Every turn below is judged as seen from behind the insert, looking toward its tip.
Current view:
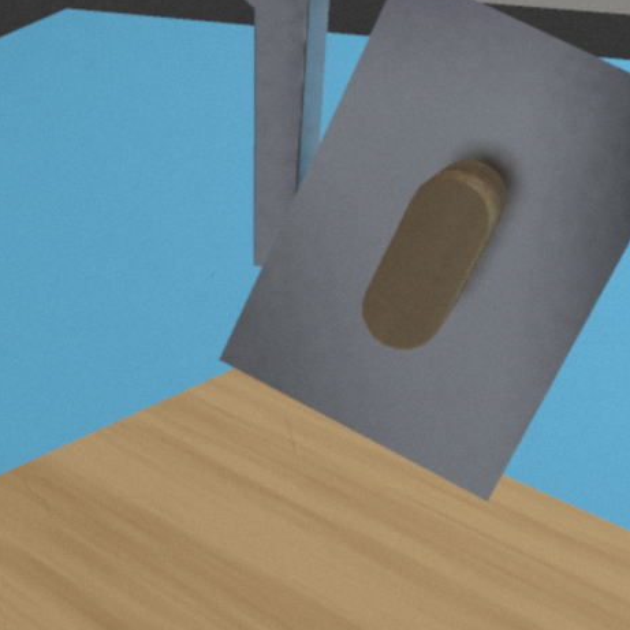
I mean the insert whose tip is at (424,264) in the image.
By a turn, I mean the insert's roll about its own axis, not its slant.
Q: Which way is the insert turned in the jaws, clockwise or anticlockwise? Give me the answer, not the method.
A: Anticlockwise
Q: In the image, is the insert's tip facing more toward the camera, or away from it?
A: Toward
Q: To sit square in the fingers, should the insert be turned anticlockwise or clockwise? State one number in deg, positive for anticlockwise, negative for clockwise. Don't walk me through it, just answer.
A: -22
